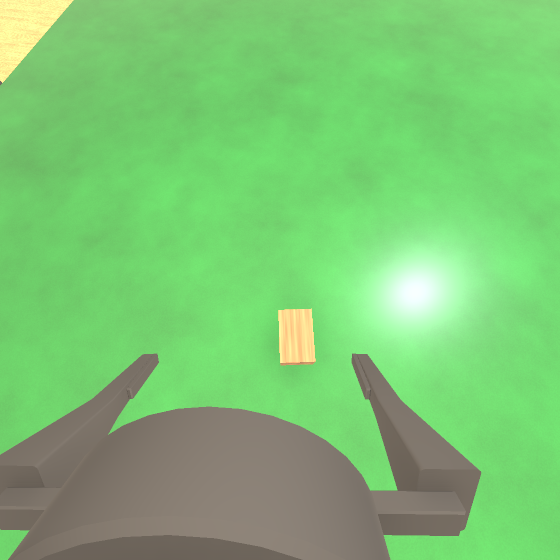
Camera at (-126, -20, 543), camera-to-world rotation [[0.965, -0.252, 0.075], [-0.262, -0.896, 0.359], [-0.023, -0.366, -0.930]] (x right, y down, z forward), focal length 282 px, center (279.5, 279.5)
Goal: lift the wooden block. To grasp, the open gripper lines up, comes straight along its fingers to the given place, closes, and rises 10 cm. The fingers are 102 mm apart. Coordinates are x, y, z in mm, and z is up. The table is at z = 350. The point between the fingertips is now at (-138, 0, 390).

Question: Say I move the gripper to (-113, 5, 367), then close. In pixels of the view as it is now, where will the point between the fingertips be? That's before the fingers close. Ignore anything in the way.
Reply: (295, 342)

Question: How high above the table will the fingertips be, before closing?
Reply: 17 mm

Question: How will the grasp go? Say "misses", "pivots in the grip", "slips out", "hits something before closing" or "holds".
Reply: holds
